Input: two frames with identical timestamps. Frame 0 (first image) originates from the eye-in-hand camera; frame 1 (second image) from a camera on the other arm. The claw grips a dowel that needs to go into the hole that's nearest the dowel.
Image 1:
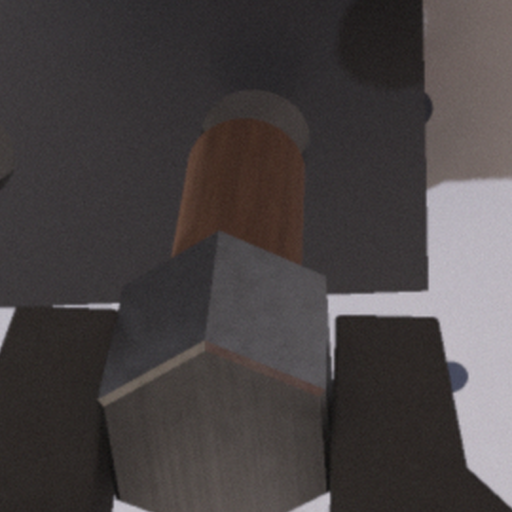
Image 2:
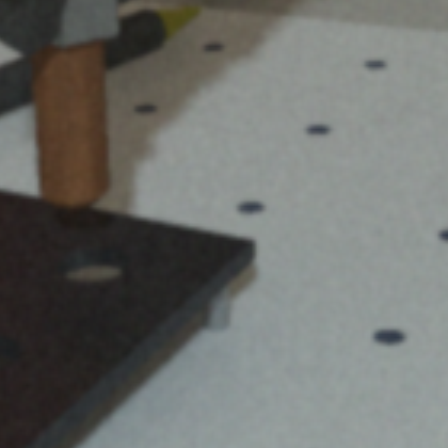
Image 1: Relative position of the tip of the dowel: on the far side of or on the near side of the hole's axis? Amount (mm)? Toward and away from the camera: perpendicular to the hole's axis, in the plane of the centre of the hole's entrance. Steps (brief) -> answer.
Image 1: tip at [247, 164], hole at [255, 140]
Image 2: tip at [74, 197], hole at [93, 263]
Let g be the gap along the axis, d the offset away from image 1's camera, and s the offset to the right in image 1
s ≈ -0.6 mm
In image 1 it looks 2.7 mm out along the axis: 0.45 g + 0.89 d = 2.7
In image 2 it looks 11.5 mm out along the axis: 0.89 g - 0.31 d + 0.32 s = 11.5
Solving: g = 12.1 mm, d = -3.1 mm
Answer: Near side, 3.1 mm
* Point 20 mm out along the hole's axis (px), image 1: [244, 225]
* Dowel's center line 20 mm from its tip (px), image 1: [237, 260]
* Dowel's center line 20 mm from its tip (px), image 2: [69, 90]
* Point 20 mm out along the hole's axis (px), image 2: [87, 158]
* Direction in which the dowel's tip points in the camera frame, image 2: [0.02, 0.96, 0.28]
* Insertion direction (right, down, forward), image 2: [0.03, 0.96, 0.29]
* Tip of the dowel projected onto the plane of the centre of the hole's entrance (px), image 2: [78, 260]
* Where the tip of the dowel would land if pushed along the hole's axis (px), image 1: [253, 115]

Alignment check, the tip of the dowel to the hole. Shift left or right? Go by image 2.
Right
